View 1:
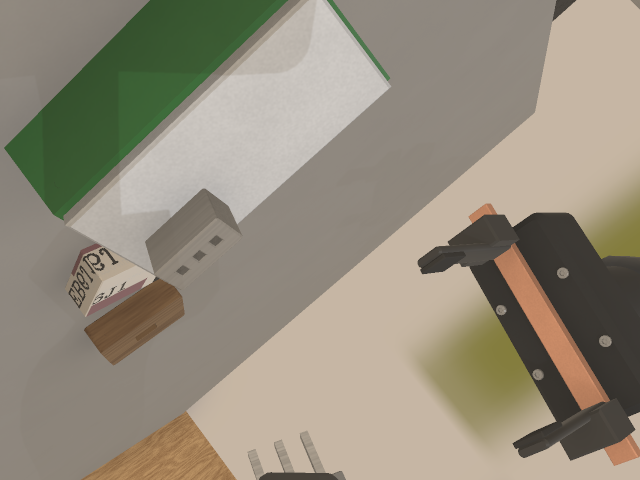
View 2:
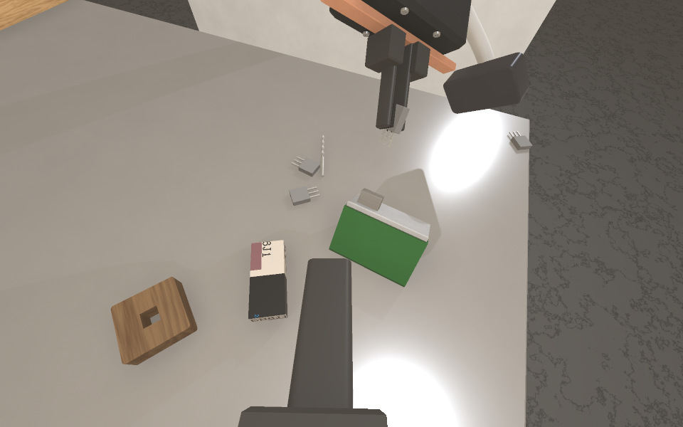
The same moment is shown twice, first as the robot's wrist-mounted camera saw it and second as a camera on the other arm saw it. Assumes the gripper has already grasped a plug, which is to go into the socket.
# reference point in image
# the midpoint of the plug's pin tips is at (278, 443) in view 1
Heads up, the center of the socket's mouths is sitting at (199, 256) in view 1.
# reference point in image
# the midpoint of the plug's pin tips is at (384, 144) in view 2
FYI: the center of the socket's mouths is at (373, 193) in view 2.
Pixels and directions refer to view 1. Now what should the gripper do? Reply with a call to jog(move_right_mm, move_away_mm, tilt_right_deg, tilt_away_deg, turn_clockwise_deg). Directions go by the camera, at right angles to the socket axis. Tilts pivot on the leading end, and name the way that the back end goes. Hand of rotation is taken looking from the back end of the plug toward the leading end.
jog(-1.3, -11.8, 0, 0, -36)
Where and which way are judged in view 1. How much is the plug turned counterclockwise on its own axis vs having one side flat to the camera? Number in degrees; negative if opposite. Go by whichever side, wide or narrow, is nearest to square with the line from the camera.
-9
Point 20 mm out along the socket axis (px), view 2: (381, 171)
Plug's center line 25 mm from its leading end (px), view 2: (397, 110)
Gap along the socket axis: 42.3 mm
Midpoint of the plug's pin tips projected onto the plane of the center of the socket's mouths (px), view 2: (364, 194)
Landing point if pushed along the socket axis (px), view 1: (218, 289)
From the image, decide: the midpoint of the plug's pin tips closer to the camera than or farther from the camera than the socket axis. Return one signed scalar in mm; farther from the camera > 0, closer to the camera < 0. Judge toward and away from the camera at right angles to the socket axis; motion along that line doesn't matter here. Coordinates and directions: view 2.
-10.2
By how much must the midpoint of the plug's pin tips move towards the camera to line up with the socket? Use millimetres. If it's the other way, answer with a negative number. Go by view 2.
-10.2
